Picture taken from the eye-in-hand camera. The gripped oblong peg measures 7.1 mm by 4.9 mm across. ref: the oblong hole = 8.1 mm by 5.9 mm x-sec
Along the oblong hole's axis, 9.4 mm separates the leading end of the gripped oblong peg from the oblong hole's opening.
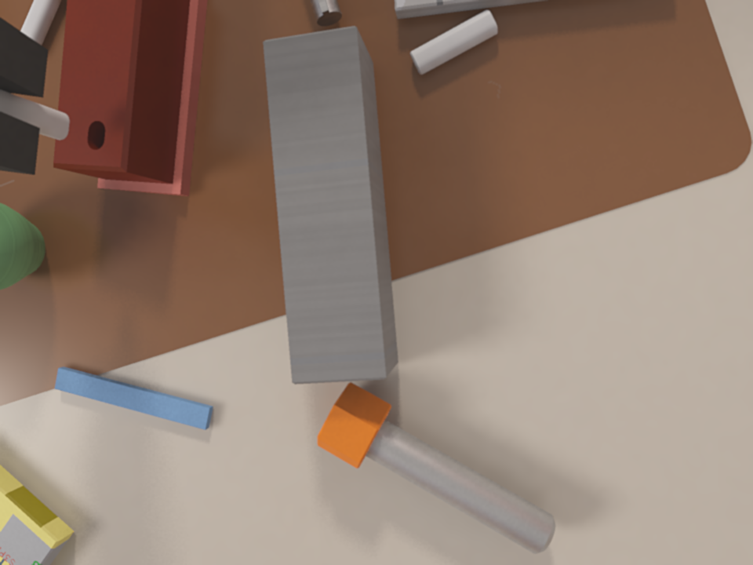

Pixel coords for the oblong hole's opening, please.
[96, 135]
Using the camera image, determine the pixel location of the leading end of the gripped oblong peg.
[62, 126]
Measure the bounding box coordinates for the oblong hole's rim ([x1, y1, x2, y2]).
[87, 120, 105, 149]
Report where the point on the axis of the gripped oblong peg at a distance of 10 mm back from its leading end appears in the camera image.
[30, 116]
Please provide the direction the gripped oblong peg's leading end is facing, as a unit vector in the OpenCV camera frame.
[0.24, 0.00, 0.97]
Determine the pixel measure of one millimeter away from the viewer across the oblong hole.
2.9
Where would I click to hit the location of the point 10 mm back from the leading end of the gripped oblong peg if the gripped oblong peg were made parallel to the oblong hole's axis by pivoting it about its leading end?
[28, 116]
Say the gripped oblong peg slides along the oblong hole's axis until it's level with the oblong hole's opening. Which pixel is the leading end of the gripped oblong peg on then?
[89, 135]
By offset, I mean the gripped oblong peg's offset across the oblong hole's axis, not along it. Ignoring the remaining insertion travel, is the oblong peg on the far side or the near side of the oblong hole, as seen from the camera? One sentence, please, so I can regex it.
It is on the far side.
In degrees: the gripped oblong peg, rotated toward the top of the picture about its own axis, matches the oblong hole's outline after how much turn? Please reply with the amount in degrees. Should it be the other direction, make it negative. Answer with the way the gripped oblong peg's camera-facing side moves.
1
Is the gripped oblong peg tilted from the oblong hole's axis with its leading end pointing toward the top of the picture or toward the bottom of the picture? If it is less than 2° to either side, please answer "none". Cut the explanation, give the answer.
none
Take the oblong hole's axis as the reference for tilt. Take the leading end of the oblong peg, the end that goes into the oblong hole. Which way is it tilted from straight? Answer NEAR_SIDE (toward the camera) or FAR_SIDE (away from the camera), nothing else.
FAR_SIDE
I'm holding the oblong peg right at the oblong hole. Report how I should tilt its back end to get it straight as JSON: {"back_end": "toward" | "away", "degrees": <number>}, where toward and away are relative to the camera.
{"back_end": "away", "degrees": 3}
